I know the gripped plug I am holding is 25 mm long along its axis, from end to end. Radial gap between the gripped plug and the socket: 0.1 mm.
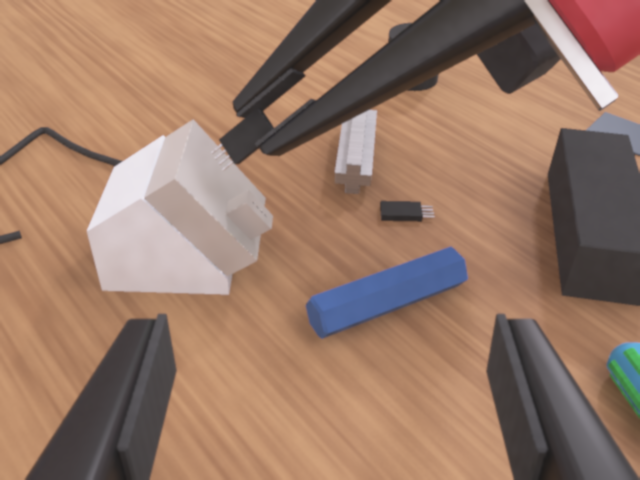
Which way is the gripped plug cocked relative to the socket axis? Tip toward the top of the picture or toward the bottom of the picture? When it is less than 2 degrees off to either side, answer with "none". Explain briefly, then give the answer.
Tip at (217, 161)
20 mm back along its center line: (257, 128)
If it were straight, that would be at (260, 135)
The difference has a component of 7.3 px toward the top of the picture
At about 2.82 px/mm, that's 7.3 / 2.82 = 2.6 mm
Its back end leans asin(2.6 / 20) = 7° that way, so its tip points toward the bottom of the picture
=> Down

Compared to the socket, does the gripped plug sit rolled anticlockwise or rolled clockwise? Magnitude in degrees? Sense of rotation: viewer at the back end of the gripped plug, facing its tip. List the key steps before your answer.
Across its tip, its midline runs from (211, 151) to (223, 170)
Matched to the socket, that would run from (209, 153) to (225, 168)
So it's rolled about 39° clockwise
=> 39 degrees clockwise

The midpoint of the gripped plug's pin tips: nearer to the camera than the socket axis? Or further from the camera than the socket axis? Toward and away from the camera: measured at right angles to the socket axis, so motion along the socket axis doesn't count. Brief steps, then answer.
Tip at (217, 161), socket at (259, 209)
Gap along the axis ≈ 2.7 mm
Pushed straight in, it lands at (211, 164)
Its miss has a component of 18.7 px nearer to the camera
Scale that way ≈ 1.17 px/mm
Offset = 18.7 / 1.17 = 16.0 mm
=> Nearer

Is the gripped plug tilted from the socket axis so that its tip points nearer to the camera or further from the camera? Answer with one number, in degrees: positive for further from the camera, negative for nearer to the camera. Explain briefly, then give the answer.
If it were straight, the gripped plug would be seen about 63° from end-on
It's seen about 68° from end-on
Its back end leans 68 - 63 = 5° further from the camera, so its tip points nearer to the camera
=> -5
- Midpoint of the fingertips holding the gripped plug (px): (253, 131)
